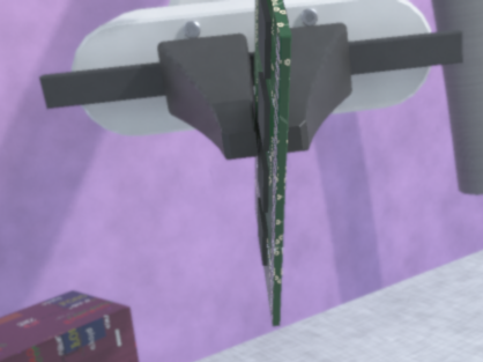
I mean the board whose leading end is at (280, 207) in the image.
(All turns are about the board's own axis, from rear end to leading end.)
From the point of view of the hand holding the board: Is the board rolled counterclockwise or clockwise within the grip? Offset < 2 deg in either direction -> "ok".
counterclockwise
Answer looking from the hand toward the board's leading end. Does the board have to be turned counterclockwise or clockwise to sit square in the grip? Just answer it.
clockwise
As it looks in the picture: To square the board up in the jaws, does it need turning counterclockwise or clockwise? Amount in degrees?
counterclockwise, 7 deg
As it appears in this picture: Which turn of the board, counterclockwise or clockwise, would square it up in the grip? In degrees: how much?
counterclockwise, 7 deg
